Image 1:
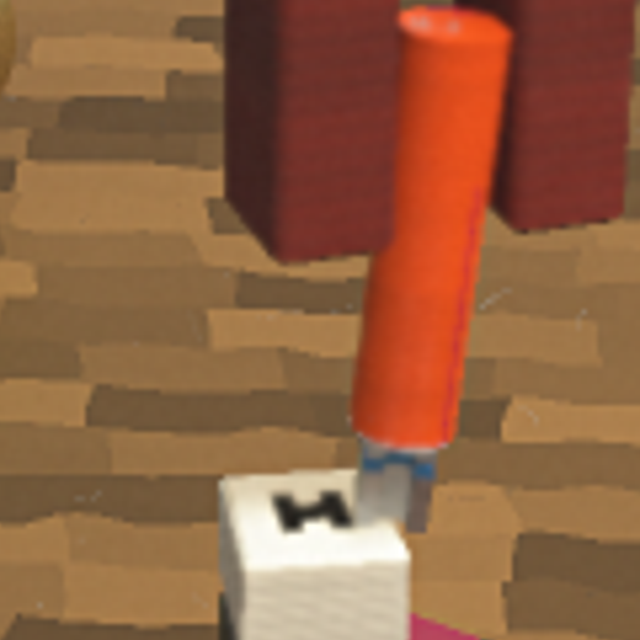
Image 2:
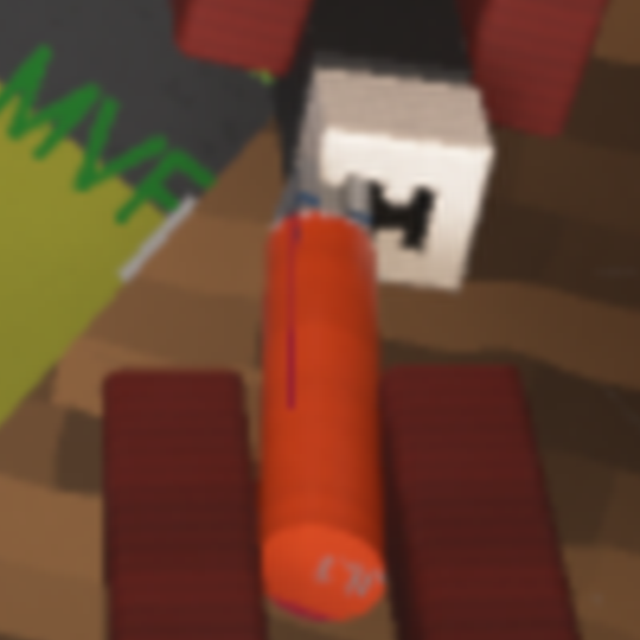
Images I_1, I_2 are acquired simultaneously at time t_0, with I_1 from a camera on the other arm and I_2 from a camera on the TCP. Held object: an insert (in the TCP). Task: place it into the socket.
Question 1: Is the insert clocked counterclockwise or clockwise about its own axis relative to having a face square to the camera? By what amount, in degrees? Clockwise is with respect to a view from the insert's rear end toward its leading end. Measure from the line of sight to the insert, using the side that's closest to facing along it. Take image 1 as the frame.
Hard to tell from this view: somewhere between 21.0° clockwise and 12.0° counterclockwise. A closer look or another angle would help.
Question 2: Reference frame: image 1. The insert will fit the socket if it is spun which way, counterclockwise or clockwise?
counterclockwise
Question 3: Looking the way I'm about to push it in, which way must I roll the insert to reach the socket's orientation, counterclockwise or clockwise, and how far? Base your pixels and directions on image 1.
Counterclockwise, 10.4°.
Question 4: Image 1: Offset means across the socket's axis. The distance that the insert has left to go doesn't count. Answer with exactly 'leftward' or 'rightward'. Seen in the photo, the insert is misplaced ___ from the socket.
rightward
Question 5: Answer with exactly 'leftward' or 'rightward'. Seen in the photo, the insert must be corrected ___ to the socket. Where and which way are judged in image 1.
leftward
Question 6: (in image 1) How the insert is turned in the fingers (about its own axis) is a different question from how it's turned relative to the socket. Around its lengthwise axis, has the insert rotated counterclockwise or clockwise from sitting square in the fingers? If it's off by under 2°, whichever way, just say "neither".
Clockwise
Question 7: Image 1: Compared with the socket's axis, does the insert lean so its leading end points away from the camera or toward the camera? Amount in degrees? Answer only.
Toward, 1.1°
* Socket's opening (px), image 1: (312, 512)
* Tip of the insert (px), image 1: (389, 512)
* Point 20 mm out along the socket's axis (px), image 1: (318, 210)
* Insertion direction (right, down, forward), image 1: [0.01, 0.96, 0.29]
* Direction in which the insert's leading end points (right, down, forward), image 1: [-0.09, 0.96, 0.28]
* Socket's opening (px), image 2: (393, 215)
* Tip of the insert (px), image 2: (321, 193)
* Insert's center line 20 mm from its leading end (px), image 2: (320, 419)
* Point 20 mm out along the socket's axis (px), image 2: (435, 448)
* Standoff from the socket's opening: 0.4 mm
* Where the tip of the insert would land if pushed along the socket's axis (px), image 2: (321, 189)
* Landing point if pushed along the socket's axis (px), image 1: (389, 517)
